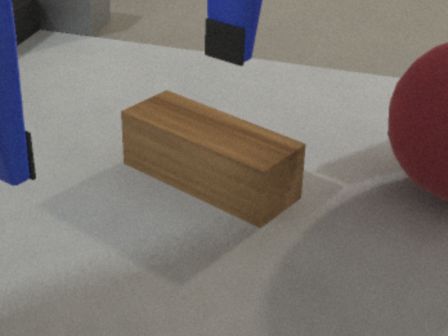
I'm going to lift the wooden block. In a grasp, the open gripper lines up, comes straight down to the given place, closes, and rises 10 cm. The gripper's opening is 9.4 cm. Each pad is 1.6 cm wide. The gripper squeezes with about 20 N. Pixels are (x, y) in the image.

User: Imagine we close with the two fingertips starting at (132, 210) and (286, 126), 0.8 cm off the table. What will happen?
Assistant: It's held firmly, and lifts cleanly.
